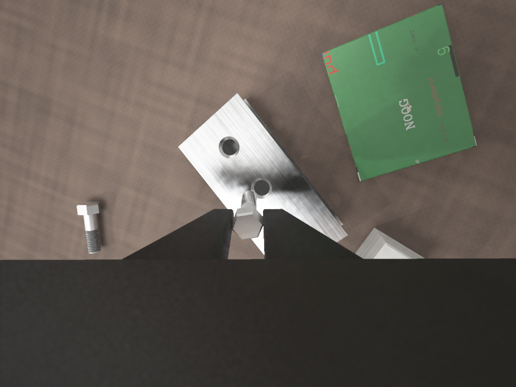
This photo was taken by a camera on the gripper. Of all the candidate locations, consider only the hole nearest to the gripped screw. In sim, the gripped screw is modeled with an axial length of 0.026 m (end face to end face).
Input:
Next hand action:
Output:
Swing the gripped screw's rear end 10 degrees to the left and 10 degrees toward the top of the picture, pivoting on its tip. Shift the gripped screw 4.6 mm to the right and 3.4 mm toward the top of the picture. Then push it straight in.
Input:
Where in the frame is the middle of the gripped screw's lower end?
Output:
x=249, y=197
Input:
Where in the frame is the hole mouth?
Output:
x=261, y=188
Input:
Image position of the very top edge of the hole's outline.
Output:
x=261, y=180
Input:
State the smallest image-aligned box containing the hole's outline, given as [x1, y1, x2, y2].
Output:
[253, 180, 269, 196]
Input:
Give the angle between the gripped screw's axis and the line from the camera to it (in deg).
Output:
22 degrees
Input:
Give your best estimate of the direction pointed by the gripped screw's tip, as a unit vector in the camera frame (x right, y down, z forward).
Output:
[0.00, -0.35, 0.94]
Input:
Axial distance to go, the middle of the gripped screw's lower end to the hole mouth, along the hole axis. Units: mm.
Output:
Hard to tell when looking along the axis: about 0 to 12 mm. A look from the side would settle it.
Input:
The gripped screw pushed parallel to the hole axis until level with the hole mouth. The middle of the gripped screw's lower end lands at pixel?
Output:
x=250, y=196
